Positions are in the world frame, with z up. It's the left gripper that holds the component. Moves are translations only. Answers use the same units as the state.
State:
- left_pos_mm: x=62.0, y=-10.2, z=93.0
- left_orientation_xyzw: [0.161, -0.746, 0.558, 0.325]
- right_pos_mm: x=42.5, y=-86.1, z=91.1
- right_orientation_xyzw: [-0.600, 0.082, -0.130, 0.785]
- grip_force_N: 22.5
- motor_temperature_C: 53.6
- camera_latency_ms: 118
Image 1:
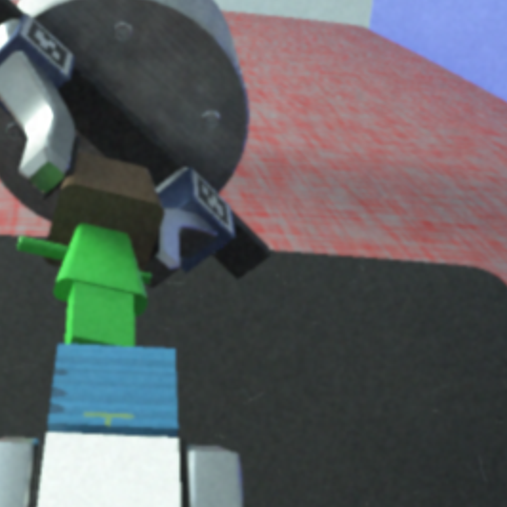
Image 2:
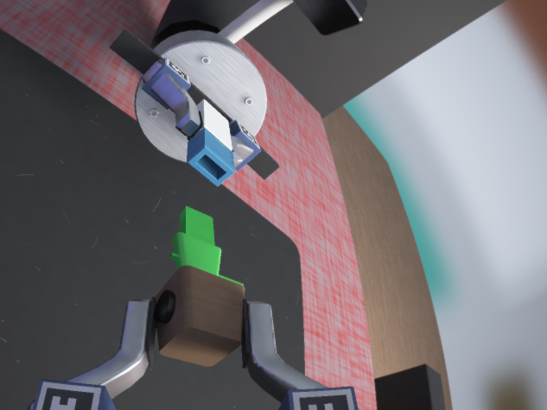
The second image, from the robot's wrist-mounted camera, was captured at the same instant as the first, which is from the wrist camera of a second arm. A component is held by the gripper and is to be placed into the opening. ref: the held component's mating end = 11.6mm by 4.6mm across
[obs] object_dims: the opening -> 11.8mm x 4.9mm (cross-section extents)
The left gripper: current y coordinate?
-10.2 mm
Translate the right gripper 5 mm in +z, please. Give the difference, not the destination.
x=0.0, y=0.0, z=5.0
